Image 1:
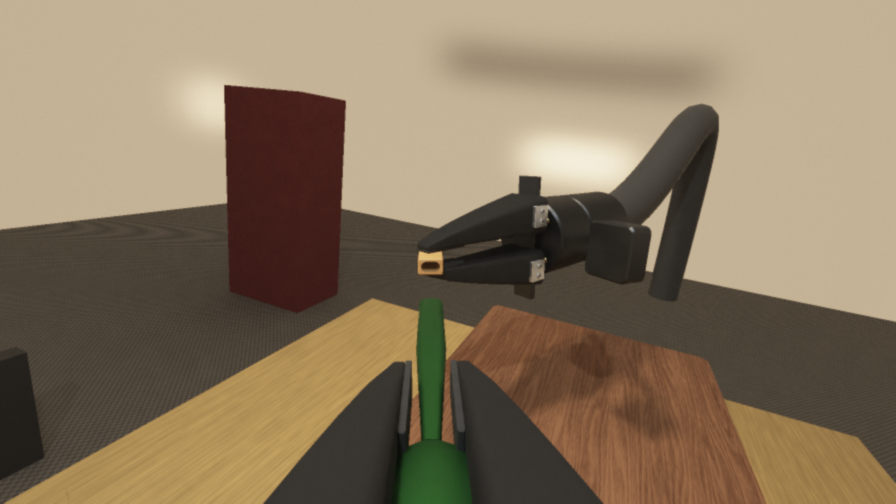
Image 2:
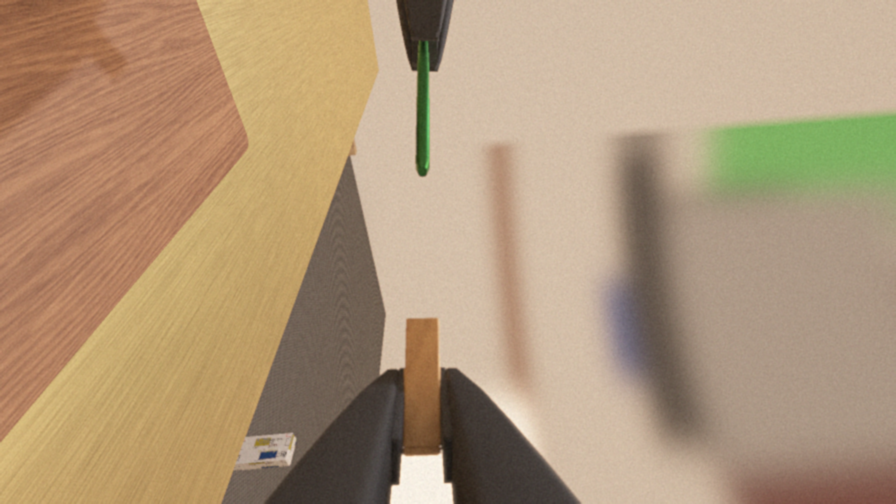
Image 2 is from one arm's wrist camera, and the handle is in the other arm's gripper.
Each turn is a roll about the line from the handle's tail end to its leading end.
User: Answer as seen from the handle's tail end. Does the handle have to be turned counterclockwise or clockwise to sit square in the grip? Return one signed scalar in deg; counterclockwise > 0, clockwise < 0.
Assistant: 0.0
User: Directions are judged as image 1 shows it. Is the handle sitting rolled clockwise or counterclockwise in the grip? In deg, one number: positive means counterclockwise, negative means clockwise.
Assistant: 0.0
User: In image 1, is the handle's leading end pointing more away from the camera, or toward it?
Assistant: Away
